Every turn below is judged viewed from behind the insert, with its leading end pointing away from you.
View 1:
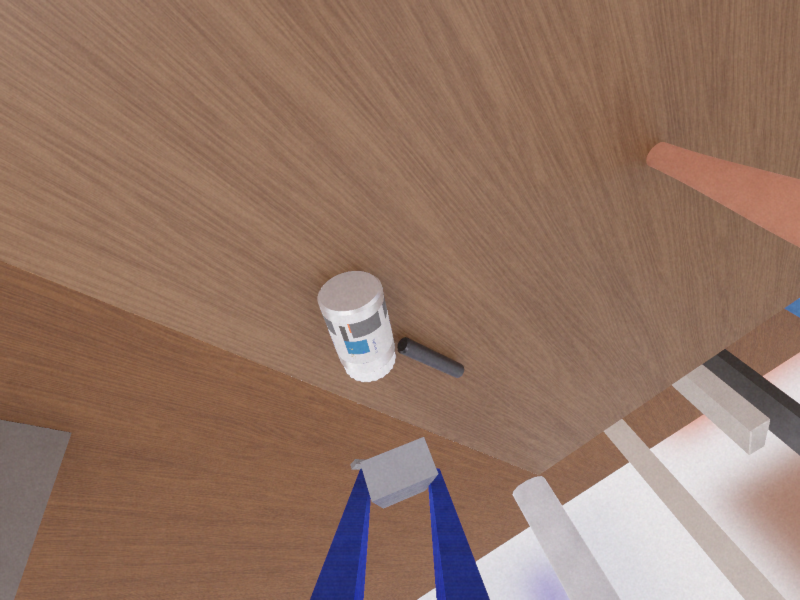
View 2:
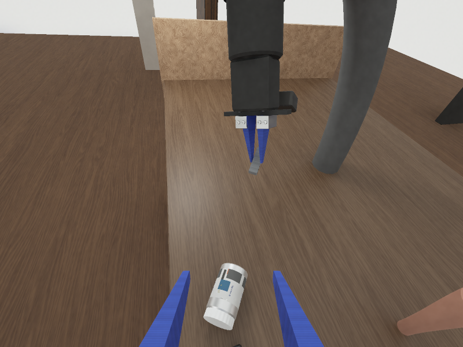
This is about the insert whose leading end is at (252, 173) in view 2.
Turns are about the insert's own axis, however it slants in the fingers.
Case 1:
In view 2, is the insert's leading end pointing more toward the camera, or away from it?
toward
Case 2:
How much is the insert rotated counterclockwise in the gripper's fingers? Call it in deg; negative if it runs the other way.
21
